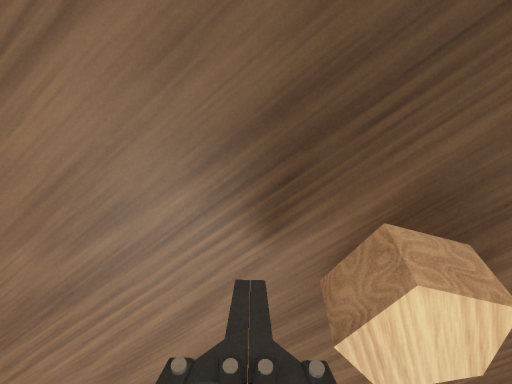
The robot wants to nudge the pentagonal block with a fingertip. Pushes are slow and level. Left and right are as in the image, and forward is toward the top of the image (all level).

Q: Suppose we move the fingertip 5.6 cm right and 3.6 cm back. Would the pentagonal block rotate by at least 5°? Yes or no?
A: Yes

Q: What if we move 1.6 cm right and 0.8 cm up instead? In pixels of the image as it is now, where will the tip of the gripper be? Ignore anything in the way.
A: (291, 307)

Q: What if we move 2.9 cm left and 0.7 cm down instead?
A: (180, 277)

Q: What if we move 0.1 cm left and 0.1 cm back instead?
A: (247, 292)
